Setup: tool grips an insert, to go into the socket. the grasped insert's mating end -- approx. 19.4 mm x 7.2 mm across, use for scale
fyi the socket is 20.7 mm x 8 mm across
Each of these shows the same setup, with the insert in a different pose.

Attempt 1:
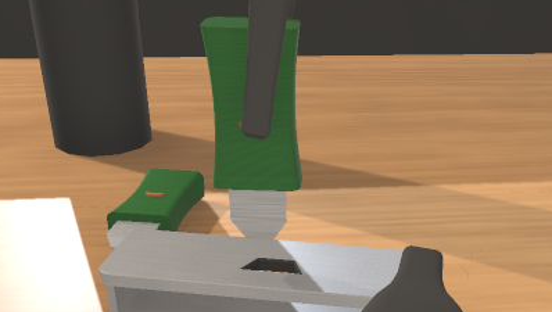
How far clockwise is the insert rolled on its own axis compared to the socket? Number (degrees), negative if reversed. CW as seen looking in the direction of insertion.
-6
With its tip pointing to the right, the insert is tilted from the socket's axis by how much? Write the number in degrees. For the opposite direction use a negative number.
0
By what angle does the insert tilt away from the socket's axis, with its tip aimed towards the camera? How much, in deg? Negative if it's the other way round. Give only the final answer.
0
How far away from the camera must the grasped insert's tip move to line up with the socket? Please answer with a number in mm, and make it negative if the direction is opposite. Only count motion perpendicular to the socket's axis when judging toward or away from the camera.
-1.0
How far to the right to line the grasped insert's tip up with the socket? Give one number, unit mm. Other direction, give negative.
4.1
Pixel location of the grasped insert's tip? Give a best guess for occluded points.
[261, 237]
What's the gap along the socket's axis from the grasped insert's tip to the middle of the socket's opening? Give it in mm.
11.1 mm

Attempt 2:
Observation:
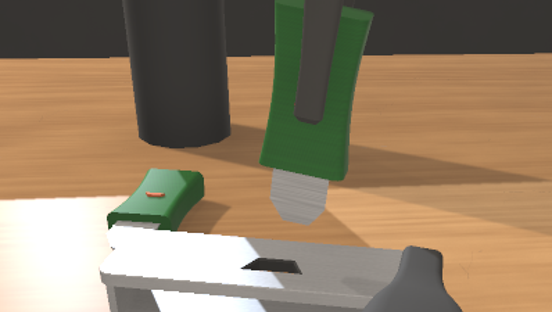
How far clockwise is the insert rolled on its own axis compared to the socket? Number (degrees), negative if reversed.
2
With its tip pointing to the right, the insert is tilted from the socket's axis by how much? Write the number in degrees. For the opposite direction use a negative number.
-8
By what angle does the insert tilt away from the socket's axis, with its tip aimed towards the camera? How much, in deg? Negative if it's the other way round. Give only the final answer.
-2
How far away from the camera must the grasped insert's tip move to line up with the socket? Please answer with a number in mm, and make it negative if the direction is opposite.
-2.1
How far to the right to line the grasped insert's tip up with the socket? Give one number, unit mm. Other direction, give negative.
-8.6
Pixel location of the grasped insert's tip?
[296, 220]
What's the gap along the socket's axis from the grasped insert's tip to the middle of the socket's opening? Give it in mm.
16.6 mm

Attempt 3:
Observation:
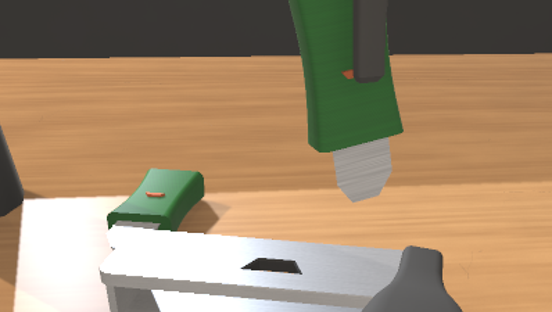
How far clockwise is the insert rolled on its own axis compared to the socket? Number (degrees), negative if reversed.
-30
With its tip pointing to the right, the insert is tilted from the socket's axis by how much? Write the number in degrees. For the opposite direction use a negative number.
8
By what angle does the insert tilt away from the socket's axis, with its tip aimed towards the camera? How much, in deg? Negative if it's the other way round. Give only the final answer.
1
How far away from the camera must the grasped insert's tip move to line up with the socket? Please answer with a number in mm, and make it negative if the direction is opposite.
7.9
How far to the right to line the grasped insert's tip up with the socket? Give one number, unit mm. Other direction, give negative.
-31.2
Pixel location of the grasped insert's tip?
[363, 197]
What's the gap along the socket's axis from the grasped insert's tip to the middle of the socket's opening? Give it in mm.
30.3 mm

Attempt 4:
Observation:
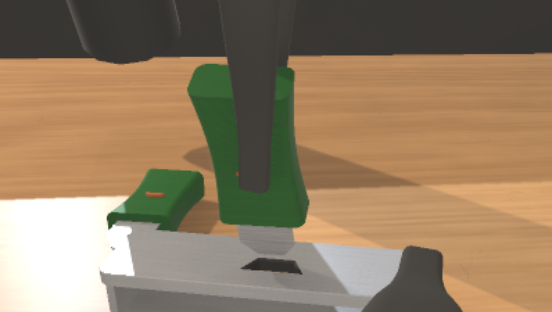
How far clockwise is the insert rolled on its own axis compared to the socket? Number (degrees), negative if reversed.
-1
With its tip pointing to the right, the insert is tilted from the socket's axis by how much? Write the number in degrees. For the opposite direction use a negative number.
5
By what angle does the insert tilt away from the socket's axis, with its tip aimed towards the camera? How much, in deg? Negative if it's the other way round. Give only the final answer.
-20
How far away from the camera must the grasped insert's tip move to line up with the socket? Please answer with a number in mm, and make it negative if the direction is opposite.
-2.0
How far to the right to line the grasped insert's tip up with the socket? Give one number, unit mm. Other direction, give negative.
0.4
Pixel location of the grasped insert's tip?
[272, 250]
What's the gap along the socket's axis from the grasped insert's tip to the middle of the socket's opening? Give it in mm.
4.9 mm

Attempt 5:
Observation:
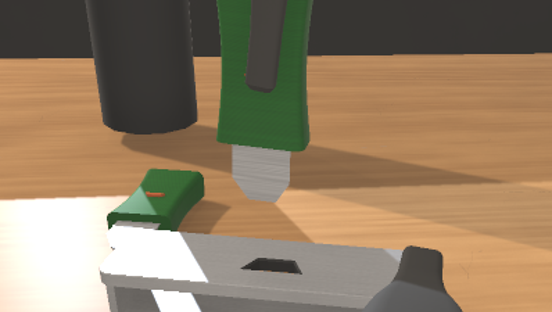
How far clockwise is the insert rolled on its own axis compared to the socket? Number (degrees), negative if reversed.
1
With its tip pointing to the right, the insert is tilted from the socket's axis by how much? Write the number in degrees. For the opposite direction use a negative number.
-3
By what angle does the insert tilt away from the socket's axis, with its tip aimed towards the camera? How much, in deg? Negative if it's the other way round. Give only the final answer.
0
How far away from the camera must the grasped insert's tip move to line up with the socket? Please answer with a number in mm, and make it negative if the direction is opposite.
0.4
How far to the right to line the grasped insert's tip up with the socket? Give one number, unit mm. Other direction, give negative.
2.8
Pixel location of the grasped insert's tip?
[263, 198]
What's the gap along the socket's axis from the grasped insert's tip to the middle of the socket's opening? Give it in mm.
26.5 mm

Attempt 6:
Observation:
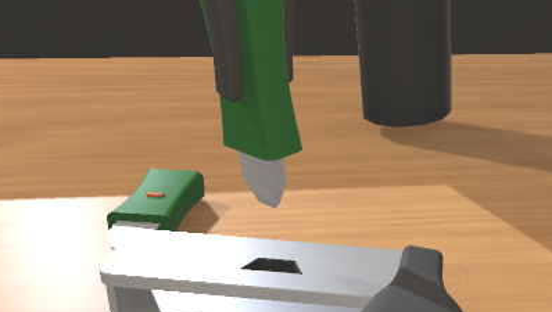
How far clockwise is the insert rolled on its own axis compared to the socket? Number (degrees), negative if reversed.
40
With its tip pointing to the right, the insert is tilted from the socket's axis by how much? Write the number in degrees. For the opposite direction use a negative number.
6
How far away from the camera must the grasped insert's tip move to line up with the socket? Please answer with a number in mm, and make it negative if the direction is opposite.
-5.8
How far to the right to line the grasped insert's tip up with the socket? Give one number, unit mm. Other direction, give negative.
0.4
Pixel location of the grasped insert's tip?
[270, 203]
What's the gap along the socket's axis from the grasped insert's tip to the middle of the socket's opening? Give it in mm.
21.9 mm

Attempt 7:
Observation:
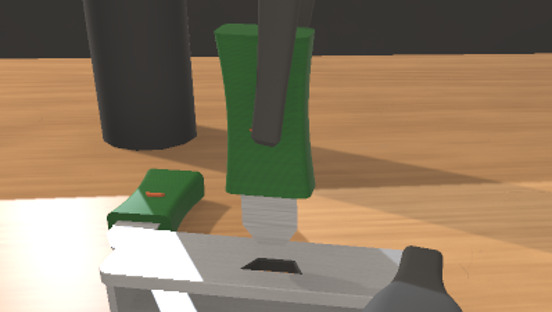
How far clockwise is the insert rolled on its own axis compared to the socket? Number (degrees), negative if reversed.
0
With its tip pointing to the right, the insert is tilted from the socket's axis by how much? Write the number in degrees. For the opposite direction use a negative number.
0
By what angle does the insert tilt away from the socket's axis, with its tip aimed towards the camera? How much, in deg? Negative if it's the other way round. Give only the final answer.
0
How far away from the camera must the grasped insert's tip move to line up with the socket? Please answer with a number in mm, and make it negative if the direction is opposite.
0.0
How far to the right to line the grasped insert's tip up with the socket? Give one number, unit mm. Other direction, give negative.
0.0
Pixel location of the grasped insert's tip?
[273, 242]
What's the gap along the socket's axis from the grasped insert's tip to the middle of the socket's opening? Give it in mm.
9.1 mm

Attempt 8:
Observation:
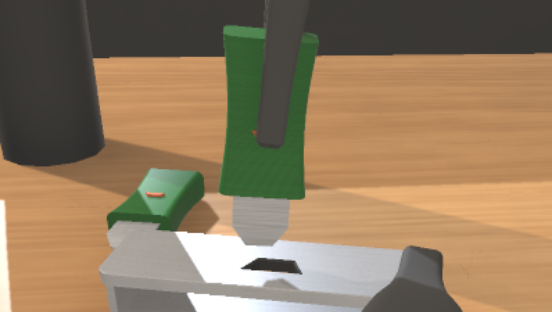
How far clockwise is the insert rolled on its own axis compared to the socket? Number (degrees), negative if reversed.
-14
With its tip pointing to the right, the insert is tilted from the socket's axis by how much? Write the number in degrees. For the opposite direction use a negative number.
-5
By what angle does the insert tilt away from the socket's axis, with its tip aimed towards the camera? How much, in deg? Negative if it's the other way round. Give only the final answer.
0
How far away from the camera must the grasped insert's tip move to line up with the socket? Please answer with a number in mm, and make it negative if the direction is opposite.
-2.8
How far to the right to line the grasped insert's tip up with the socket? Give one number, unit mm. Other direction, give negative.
5.1
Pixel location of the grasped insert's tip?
[258, 243]
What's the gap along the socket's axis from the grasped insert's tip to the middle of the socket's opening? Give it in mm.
7.6 mm
